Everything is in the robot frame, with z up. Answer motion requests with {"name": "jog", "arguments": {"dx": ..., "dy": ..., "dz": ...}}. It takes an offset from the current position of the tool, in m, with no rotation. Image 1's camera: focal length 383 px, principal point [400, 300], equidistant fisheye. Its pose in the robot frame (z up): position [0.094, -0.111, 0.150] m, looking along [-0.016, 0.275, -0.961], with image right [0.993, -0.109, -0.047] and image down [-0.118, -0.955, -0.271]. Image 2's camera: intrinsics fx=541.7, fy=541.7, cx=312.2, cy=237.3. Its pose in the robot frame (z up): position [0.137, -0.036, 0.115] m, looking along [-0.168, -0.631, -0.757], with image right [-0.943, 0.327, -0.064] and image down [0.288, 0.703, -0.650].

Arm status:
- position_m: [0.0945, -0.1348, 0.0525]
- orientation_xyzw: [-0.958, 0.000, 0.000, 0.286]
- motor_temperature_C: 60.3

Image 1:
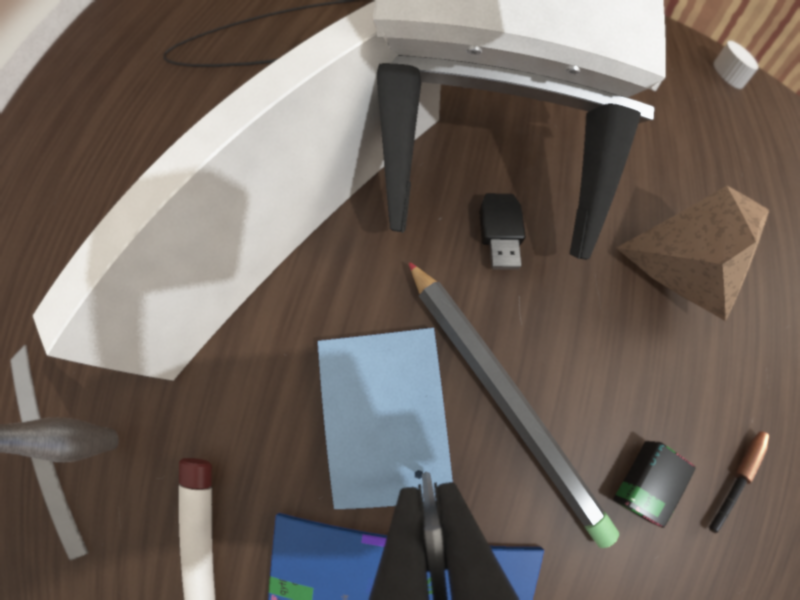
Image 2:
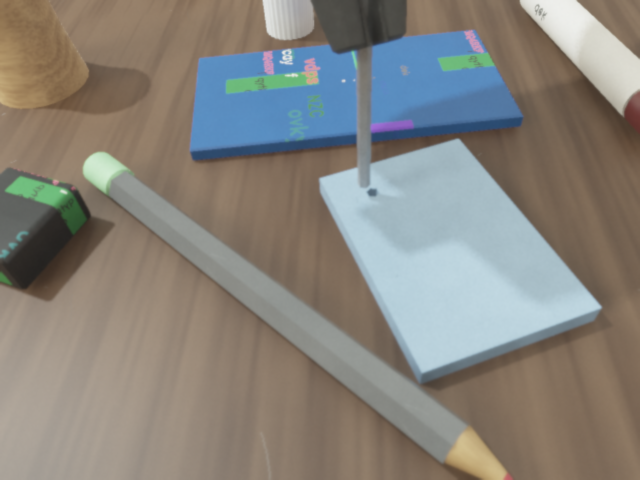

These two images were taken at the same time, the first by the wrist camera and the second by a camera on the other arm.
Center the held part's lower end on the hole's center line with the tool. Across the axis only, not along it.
{"name": "jog", "arguments": {"dx": -0.0027, "dy": 0.0001, "dz": 0.0000}}
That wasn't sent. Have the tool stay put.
{"name": "jog", "arguments": {"dx": 0.0000, "dy": 0.0000, "dz": 0.0000}}
